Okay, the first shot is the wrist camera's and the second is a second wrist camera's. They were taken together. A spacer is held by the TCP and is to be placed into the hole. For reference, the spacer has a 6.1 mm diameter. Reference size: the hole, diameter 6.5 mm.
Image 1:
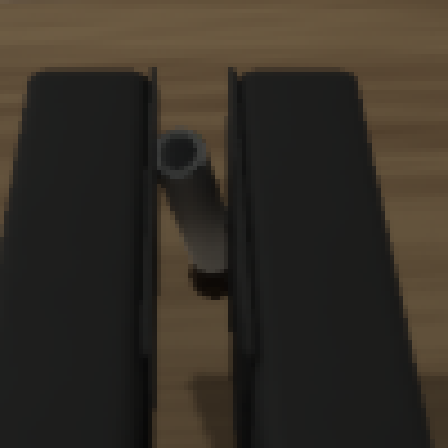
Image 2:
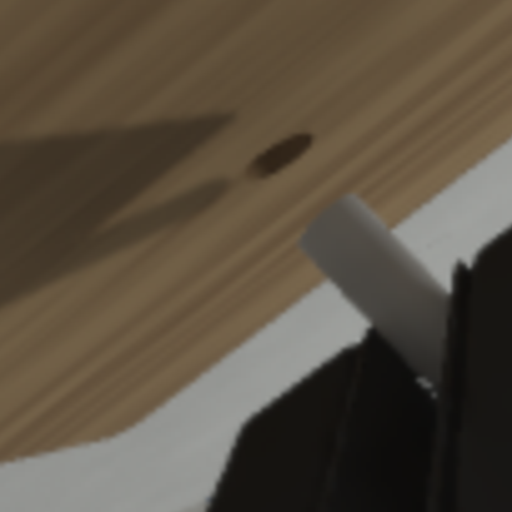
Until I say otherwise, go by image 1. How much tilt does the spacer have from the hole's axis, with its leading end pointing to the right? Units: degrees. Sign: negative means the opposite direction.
9
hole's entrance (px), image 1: (214, 274)
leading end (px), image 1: (213, 249)
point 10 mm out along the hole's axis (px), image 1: (216, 242)
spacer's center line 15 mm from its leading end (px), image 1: (194, 197)
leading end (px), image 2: (328, 221)
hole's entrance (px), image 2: (278, 157)
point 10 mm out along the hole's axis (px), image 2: (346, 260)
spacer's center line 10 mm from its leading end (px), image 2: (413, 312)
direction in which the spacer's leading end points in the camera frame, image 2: [-0.68, -0.69, 0.23]
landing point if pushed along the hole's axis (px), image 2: (284, 156)
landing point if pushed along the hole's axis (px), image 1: (212, 269)
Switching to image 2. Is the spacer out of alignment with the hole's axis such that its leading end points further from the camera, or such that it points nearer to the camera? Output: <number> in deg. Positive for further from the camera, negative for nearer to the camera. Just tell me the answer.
3
